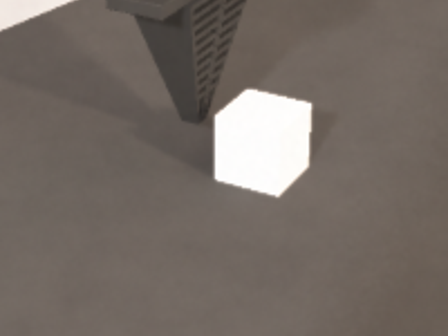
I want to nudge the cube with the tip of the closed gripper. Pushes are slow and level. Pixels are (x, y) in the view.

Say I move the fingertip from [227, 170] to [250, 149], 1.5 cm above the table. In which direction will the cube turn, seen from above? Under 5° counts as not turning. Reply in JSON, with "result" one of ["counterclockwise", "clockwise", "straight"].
{"result": "straight"}
